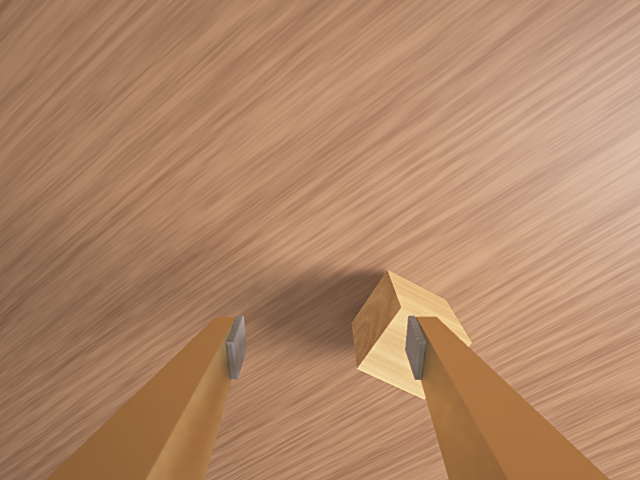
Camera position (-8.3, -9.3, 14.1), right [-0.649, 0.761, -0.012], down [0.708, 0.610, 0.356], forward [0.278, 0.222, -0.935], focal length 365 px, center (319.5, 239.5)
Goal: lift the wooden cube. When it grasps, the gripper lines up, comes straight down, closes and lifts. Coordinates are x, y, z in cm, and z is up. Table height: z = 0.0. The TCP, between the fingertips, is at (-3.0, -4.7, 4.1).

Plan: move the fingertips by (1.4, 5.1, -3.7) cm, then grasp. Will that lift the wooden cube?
No
